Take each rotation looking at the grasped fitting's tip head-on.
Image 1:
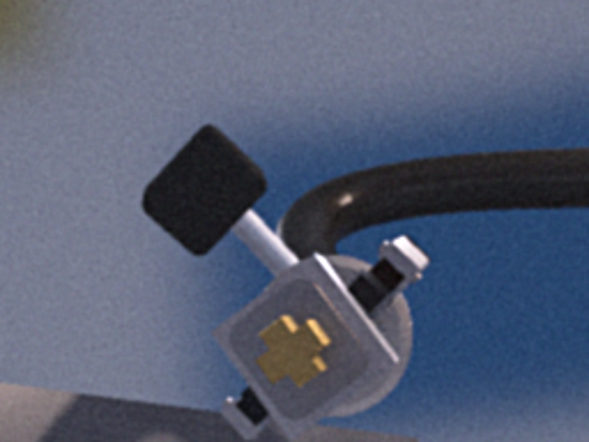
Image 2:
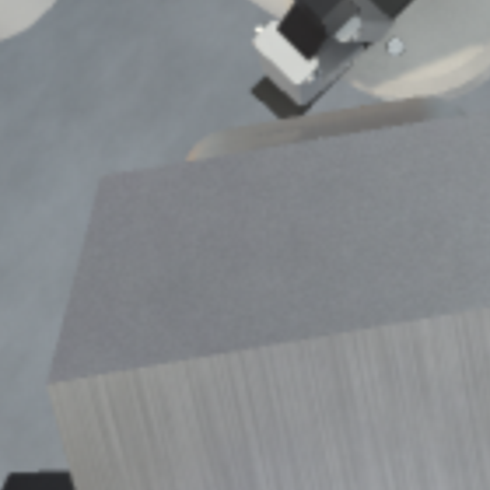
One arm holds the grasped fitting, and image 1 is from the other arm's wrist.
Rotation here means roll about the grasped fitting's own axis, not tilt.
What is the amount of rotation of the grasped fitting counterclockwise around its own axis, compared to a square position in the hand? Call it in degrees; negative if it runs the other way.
-8
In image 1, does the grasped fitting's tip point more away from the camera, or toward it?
toward
